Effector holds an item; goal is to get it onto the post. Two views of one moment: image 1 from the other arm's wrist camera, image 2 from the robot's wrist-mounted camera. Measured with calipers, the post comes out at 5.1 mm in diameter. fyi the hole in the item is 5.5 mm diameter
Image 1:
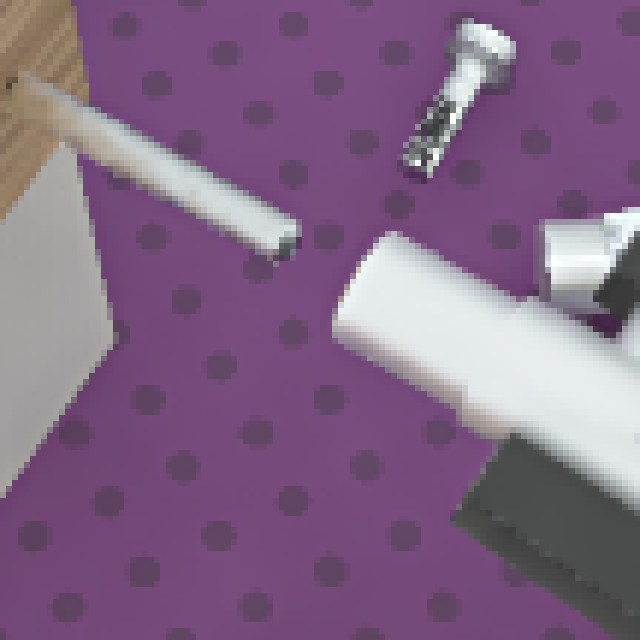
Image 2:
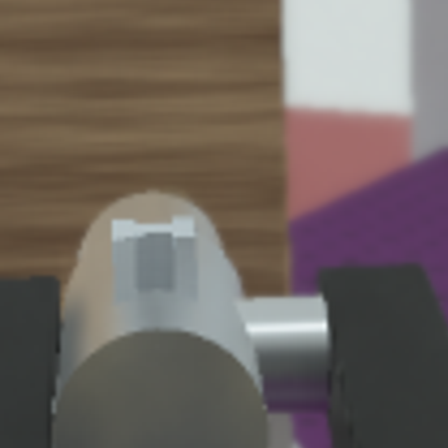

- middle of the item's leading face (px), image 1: x=363, y=285
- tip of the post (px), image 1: x=295, y=246
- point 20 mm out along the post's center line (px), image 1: x=457, y=337
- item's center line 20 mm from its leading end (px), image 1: x=532, y=380
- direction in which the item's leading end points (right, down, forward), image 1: [-0.84, -0.50, 0.21]
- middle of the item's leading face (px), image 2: x=151, y=263
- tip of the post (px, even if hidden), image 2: x=179, y=300
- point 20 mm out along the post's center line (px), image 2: x=186, y=363
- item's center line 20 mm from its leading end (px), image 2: x=155, y=326
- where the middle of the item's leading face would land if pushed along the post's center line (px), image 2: x=150, y=236
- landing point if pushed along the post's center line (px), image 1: x=282, y=239

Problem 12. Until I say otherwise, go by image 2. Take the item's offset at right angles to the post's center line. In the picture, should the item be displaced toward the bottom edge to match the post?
Yes
